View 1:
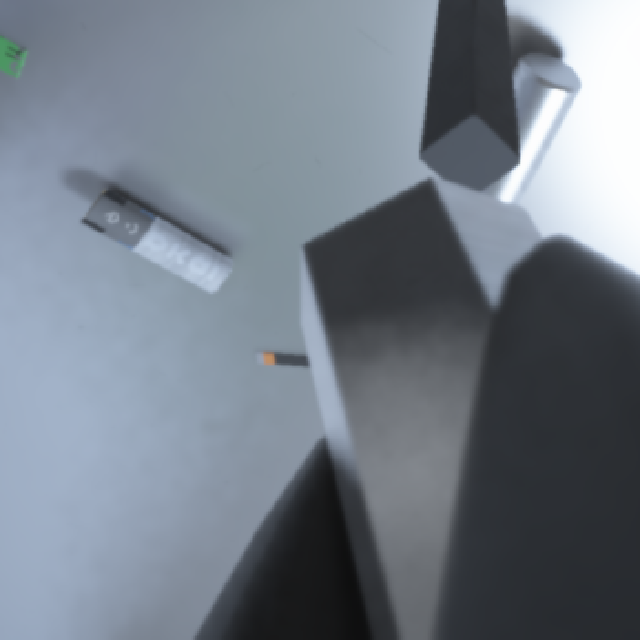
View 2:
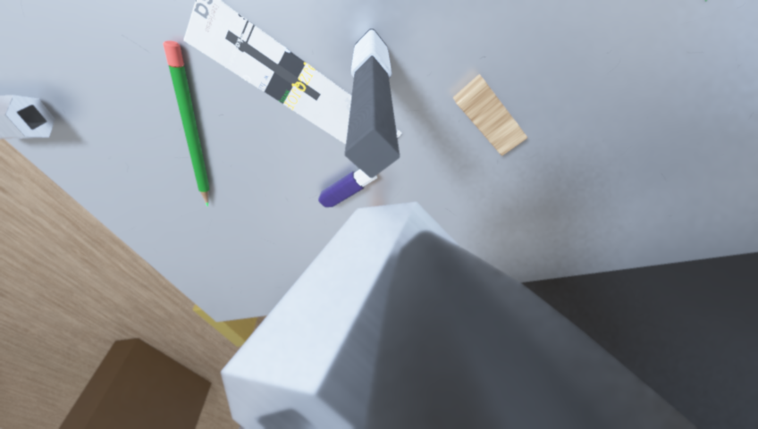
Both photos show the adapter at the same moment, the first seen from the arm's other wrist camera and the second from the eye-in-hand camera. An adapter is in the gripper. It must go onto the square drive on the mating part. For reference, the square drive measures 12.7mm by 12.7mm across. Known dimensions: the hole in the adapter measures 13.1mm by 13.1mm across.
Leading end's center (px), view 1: (411, 264)

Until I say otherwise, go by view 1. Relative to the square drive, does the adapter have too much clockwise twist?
No.

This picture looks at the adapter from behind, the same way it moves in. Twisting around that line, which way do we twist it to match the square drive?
Clockwise.
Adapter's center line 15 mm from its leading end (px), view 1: (456, 378)
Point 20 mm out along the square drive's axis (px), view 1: (469, 243)
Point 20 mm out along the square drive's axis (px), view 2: (372, 196)
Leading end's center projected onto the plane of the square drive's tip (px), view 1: (428, 120)
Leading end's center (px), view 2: (401, 250)
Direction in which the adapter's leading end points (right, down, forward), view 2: [0.35, -0.49, 0.79]
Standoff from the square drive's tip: 32 mm

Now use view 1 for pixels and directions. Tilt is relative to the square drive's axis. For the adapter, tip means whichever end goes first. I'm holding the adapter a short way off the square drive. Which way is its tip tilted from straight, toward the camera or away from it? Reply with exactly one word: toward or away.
toward

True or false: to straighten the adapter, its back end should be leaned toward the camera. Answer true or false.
true

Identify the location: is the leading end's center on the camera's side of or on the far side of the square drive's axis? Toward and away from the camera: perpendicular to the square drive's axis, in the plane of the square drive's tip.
Camera's side

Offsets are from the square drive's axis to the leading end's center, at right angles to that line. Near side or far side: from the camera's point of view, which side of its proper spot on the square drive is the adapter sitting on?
Near side
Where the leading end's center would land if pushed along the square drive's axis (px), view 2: (393, 175)
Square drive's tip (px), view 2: (372, 155)

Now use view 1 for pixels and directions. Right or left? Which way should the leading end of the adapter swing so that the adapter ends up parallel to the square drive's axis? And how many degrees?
Right, 22.4°

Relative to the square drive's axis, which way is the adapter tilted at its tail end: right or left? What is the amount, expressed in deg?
Right, 22.4°

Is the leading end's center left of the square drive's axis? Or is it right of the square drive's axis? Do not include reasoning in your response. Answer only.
Left

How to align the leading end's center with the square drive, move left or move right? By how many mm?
Right, 7 mm
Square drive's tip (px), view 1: (470, 159)
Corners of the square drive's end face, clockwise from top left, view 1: (416, 156), (474, 113), (524, 162), (466, 200)

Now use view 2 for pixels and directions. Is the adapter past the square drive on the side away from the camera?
Yes

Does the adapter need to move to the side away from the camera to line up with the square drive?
No
